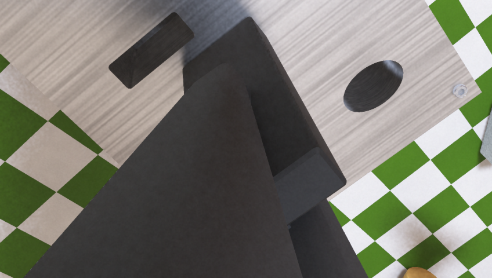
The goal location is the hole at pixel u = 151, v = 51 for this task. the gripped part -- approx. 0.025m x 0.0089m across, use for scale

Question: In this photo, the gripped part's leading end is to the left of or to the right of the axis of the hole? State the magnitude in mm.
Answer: Right, 21 mm
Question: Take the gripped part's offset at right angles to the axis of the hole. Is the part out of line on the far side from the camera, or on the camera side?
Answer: On the far side from the camera, 3 mm.
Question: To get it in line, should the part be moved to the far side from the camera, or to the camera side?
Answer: To the camera side, 3 mm.
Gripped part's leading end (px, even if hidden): (224, 53)
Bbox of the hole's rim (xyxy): [106, 10, 196, 90]
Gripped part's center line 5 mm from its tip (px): (226, 59)
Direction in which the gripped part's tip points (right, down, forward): [-0.12, -0.43, 0.89]
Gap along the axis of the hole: 1 mm
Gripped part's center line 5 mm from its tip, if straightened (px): (226, 59)
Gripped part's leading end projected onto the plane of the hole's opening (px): (224, 52)
